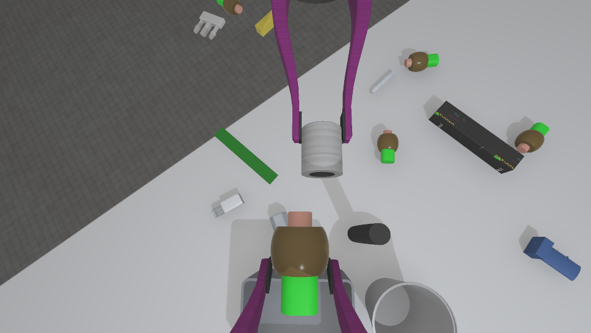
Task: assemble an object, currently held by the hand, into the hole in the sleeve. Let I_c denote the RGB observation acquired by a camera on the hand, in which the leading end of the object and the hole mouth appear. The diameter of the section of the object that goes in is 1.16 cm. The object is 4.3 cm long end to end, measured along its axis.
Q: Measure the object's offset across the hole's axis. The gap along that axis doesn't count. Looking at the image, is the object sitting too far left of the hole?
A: Yes
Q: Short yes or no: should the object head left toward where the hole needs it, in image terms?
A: No
